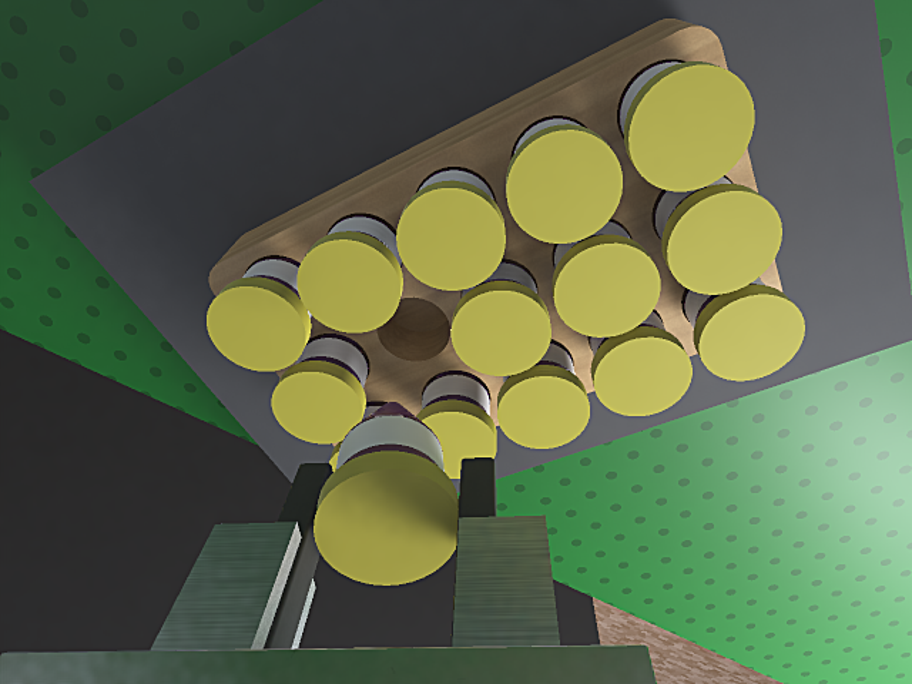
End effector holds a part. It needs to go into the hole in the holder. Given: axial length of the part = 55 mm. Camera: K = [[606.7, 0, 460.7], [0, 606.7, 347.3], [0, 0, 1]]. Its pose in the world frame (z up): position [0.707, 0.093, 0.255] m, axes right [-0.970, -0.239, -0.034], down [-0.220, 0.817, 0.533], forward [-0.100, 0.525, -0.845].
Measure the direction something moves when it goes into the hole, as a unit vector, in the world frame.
[0.00, 0.00, -1.00]

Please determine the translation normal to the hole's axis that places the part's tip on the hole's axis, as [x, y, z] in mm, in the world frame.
[-1.7, 4.7, 0.0]

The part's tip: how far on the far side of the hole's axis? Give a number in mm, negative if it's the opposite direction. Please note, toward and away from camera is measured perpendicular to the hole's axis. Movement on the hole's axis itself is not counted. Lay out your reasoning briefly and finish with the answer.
Tip at (392, 411), hole at (413, 330)
Gap along the axis ≈ 59.4 mm
Pushed straight in, it lands at (411, 319)
Its miss has a component of 10.2 px towards the camera
Scale that way ≈ 2.13 px/mm
Offset = 10.2 / 2.13 = 4.8 mm
So: -4.8

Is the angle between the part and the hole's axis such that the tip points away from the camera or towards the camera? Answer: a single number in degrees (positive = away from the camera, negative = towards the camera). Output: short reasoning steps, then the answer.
Tip at (392, 411)
50 mm back along its center line: (389, 514)
If it were straight, that would be at (366, 536)
The difference has a component of 22.2 px towards the camera
At about 2.77 px/mm, that's 22.2 / 2.77 = 8.0 mm
Its tail end leans asin(8.0 / 50) = 9° that way, so its tip points away from the camera
So: 9

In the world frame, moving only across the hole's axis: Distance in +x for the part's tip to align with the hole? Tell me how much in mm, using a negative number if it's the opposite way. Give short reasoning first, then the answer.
Move right ≈ 1.6 mm, along [-1.00, -0.03, 0.00]
Move away from the camera ≈ 4.8 mm, along [-0.03, 1.00, 0.00]
x: 1.6 × -1.0 + 4.8 × -0.03 = -1.7 mm
So: -1.7

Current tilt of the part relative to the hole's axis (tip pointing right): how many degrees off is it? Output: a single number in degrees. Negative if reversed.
-5

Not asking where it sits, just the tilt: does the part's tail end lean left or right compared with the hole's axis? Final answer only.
right

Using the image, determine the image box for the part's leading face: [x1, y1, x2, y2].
[381, 401, 403, 421]

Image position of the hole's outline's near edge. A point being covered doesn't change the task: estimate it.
(420, 298)

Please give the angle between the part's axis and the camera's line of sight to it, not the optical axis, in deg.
30 degrees

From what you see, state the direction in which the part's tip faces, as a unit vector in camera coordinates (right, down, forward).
[-0.08, -0.41, 0.91]
